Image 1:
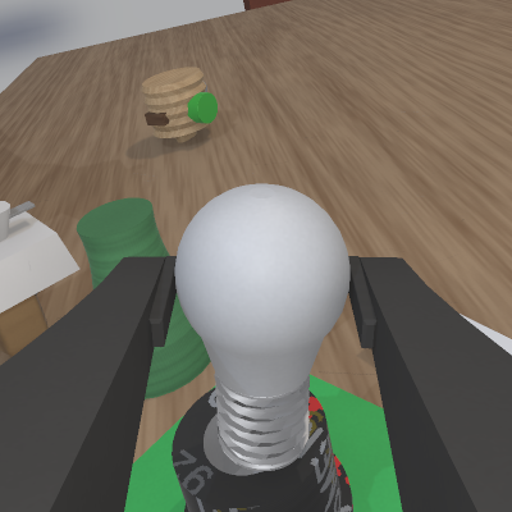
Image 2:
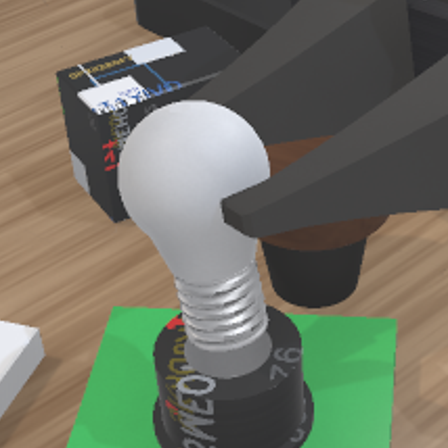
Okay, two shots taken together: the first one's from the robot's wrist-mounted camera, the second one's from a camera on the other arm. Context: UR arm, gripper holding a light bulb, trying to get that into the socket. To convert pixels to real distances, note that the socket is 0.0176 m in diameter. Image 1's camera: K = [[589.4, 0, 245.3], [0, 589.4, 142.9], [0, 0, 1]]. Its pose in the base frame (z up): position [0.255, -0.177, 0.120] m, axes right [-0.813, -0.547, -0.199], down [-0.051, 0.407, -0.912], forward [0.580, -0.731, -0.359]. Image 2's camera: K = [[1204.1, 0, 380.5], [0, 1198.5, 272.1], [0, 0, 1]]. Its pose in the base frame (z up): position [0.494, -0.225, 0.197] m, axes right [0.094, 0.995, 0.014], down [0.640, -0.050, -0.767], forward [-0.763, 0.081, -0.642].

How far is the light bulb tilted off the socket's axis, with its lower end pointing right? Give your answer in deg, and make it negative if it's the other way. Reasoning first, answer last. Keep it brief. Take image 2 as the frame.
Lower end at x=228, y=329
30 mm back along its center line: x=199, y=200
If it were straight, that would be at x=217, y=211
The difference has a component of 16.3 px left
At about 5.38 px/mm, that's 16.3 / 5.38 = 3.0 mm
Its tail end leans asin(3.0 / 30) = 6° that way, so its lower end points right
Final answer: 6

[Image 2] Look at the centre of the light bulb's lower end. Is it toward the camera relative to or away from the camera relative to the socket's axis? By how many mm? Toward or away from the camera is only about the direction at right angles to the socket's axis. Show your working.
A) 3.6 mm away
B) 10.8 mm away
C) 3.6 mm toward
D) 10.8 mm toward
Image 2: lower end at x=228, y=329, socket at x=227, y=347
Image 1: lower end at x=262, y=434, socket at x=248, y=433
Let g be the gap along the axis, d the offset away from image 2's camera, and s the offset to the right in image 2
s ≈ 0.4 mm
In image 2 it looks 3.6 mm out along the axis: 0.73 g + 0.68 d = 3.6
In image 1 it looks -0.9 mm out along the axis: 0.69 g - 0.49 d - 0.54 s = -0.9
Solving: g = 1.6 mm, d = 3.6 mm
Final answer: A

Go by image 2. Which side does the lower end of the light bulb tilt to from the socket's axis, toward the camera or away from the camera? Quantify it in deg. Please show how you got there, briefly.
If it were straight, the light bulb would be seen about 48° from end-on
It's seen about 57° from end-on
Its tail end leans 57 - 48 = 9° away from the camera, so its lower end points toward the camera
Final answer: Toward, 9°
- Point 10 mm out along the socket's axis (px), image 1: x=238, y=393
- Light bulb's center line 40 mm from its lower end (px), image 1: x=262, y=244
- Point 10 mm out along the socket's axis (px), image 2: x=224, y=310
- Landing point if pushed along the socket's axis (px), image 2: x=228, y=335
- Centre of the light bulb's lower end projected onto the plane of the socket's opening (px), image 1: x=264, y=440
